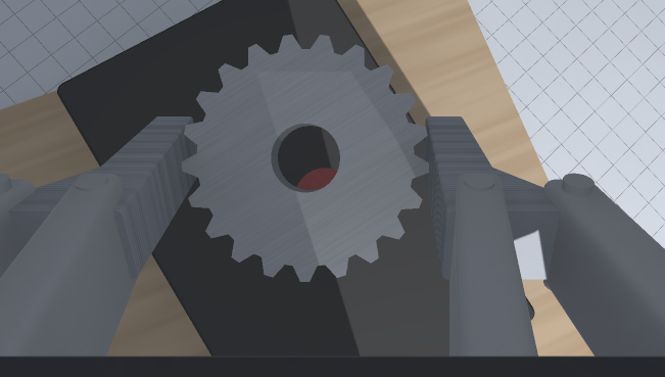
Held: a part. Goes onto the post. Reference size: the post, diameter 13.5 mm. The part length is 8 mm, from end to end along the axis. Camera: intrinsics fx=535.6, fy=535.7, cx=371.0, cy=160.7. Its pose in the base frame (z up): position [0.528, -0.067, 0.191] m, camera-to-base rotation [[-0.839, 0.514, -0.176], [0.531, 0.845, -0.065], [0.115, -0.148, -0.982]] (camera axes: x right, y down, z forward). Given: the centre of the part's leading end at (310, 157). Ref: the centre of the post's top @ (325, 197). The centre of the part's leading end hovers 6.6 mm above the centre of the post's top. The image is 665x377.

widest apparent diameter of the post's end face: 60 px
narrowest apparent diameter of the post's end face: 60 px
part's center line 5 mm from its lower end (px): (307, 157)
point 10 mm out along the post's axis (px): (326, 193)
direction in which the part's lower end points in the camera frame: [0.00, -0.01, 1.00]
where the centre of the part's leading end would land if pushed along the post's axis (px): (309, 162)
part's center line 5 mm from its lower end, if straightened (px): (310, 154)
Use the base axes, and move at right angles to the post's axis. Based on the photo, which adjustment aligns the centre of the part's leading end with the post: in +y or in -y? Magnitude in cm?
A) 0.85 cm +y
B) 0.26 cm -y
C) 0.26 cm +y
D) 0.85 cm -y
A
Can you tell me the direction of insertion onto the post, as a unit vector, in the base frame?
[0.00, 0.00, -1.00]
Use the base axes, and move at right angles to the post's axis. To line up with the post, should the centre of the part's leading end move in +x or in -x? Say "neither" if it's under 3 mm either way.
neither
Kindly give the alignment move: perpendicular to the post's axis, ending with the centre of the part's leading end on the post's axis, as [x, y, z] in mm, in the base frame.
[1.3, 8.5, 0.0]
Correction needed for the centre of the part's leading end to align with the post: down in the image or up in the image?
down
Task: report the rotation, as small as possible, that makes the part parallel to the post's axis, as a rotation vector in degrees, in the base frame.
[4, -10, 0]
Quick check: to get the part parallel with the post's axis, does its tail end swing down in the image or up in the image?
up
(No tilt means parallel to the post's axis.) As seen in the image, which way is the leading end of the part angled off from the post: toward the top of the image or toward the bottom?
top
